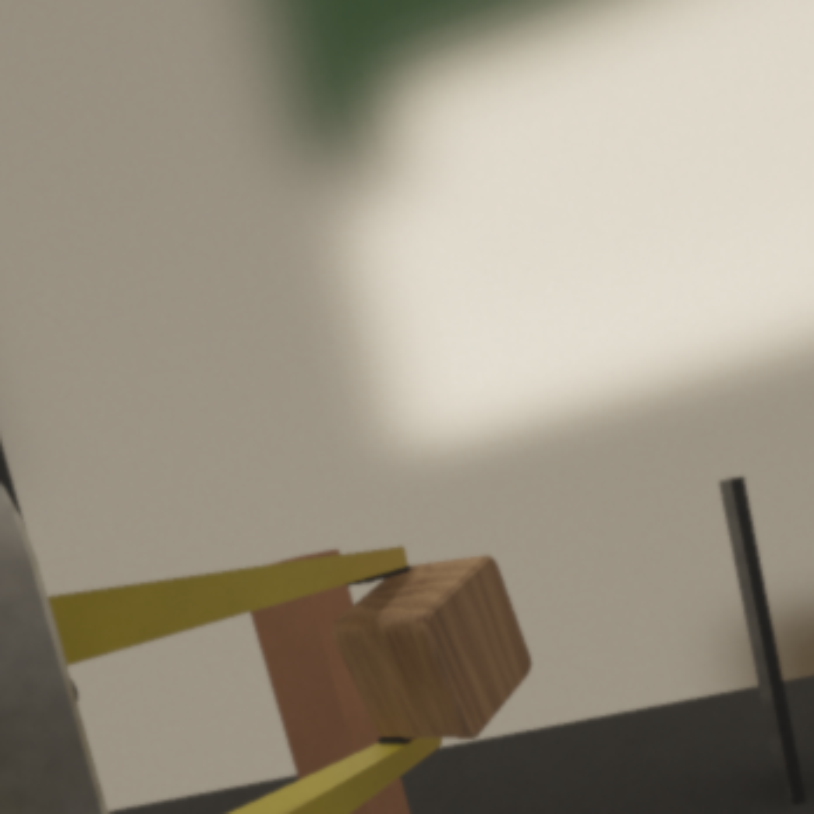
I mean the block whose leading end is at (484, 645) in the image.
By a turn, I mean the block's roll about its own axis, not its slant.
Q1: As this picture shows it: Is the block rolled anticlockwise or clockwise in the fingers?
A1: Anticlockwise
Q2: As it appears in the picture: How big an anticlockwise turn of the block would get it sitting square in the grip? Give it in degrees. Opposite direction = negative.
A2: -17
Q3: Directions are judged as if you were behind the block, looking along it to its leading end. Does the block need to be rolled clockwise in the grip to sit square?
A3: No
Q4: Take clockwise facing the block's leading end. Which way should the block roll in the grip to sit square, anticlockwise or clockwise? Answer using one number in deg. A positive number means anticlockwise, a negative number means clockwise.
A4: -17
